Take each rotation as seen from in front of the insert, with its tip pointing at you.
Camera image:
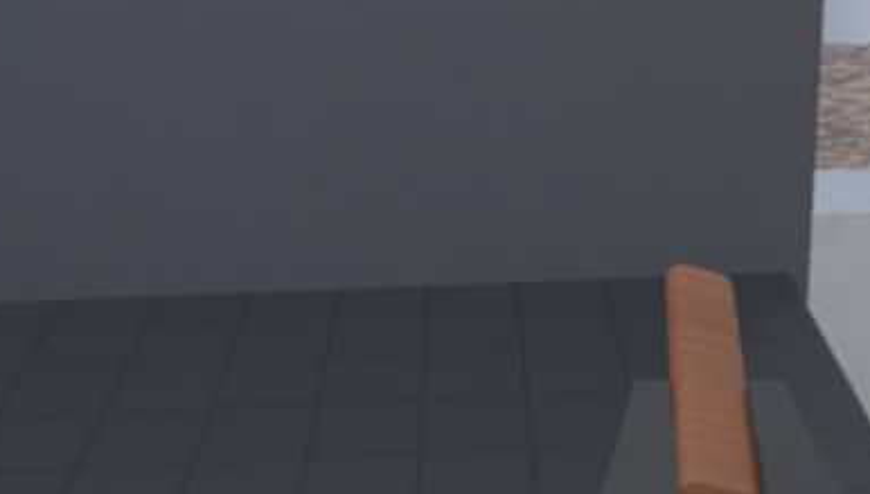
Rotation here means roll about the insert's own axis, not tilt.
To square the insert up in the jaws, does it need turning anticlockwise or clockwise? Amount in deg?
Clockwise, 17°
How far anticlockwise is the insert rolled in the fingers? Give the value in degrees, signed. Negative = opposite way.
17
